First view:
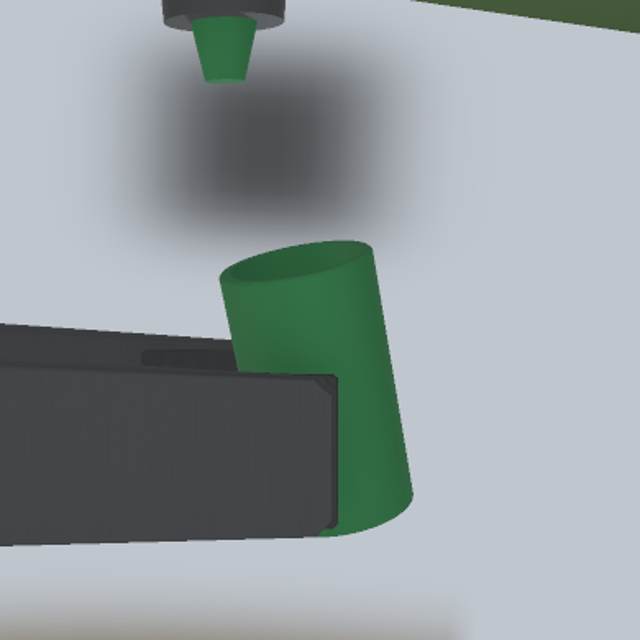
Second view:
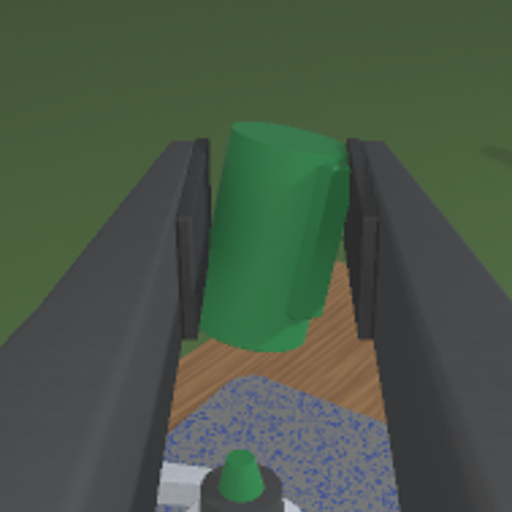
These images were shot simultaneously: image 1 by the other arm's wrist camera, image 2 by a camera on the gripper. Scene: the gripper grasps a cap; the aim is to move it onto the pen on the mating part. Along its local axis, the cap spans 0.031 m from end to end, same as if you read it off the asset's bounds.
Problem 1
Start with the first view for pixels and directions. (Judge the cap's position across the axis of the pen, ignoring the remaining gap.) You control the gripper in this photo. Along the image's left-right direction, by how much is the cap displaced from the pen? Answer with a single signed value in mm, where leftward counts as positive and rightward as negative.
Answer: -7.6 mm

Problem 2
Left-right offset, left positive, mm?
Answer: -7.6 mm

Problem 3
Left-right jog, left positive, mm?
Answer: 7.6 mm

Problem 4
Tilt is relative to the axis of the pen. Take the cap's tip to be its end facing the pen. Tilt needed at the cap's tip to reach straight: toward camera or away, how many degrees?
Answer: Away, 10°

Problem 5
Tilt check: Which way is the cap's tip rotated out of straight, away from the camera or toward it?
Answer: The tip is rotated 10° toward the camera.

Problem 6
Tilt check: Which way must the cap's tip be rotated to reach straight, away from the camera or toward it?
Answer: The tip must be rotated 10° away from the camera.

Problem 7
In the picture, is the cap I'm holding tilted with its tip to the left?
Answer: Yes

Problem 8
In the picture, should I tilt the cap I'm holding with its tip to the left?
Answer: No
